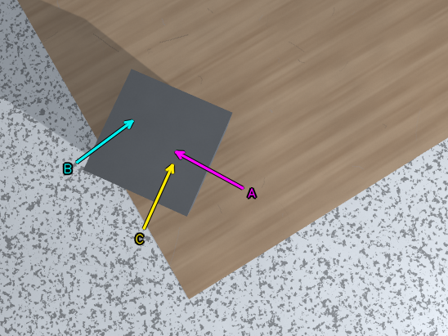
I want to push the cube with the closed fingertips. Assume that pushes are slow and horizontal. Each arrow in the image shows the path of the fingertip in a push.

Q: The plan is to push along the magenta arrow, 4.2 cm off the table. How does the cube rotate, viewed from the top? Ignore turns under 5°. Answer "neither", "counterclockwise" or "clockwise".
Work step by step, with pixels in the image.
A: The push goes from (242, 188) to (176, 152).
In the image, it goes mostly left.
The center of mass is at (165, 146).
The push's line passes through the center of mass.
Pushing left, through the center of mass, slides it with almost no turn.
Answer: neither
